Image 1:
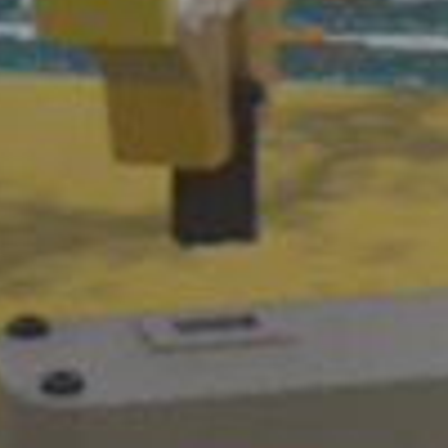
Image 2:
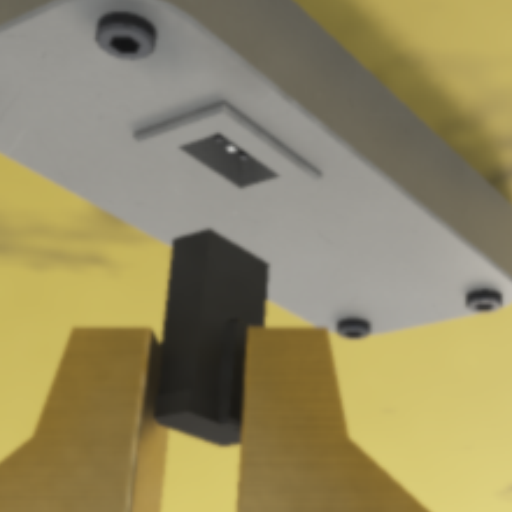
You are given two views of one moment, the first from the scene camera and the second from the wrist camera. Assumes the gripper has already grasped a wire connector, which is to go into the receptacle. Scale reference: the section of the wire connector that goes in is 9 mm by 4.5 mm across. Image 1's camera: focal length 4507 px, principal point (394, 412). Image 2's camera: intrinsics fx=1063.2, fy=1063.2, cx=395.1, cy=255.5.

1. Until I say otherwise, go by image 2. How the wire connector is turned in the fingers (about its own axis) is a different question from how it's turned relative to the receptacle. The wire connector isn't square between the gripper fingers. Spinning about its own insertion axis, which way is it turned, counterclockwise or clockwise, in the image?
counterclockwise
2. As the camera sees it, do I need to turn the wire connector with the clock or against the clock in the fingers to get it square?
with
